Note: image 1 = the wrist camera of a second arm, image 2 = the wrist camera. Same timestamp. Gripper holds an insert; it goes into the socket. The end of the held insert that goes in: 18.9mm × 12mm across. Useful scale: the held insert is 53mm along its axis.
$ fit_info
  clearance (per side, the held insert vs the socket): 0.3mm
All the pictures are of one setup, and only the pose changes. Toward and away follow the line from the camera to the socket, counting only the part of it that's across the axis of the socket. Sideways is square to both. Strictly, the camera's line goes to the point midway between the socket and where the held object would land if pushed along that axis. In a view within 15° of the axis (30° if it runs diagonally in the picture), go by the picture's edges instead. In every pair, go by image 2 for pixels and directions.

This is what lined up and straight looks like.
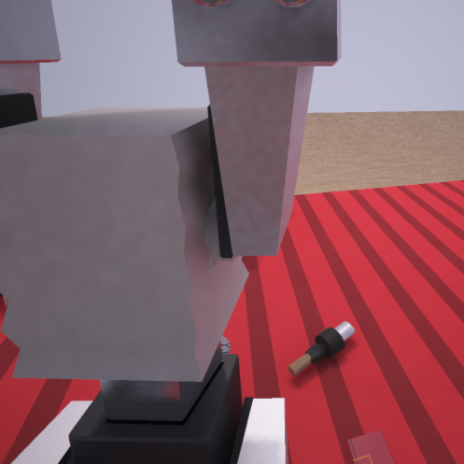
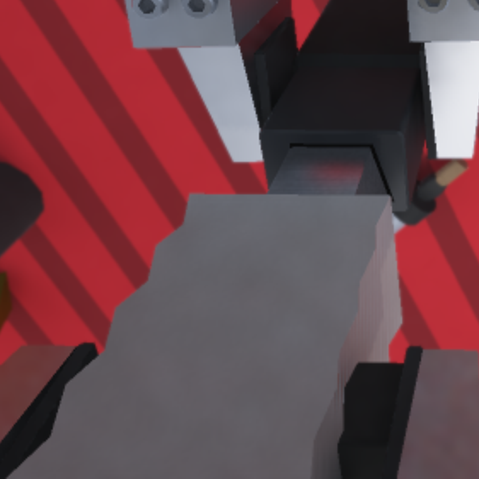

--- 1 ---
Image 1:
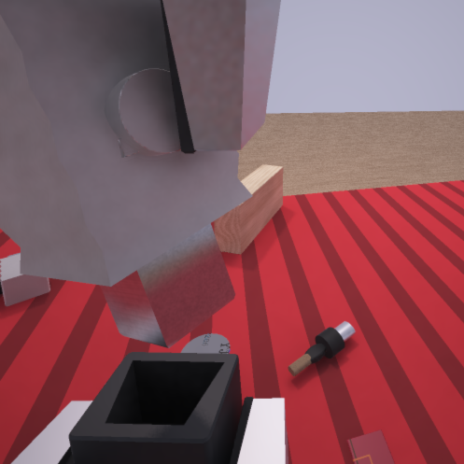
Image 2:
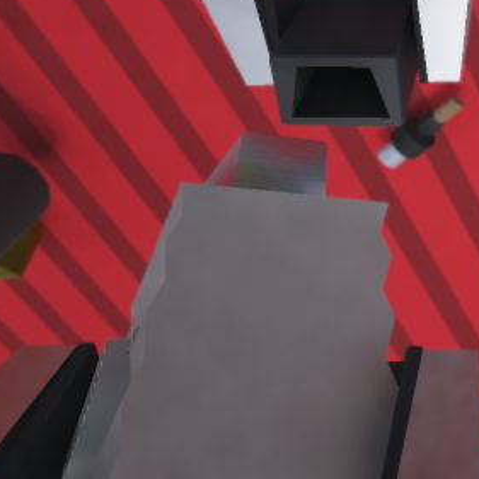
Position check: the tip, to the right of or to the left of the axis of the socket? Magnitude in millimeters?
5.1 mm left
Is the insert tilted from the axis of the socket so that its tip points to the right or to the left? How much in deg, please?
15° left
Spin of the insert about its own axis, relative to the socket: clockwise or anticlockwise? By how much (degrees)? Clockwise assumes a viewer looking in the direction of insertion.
27° clockwise
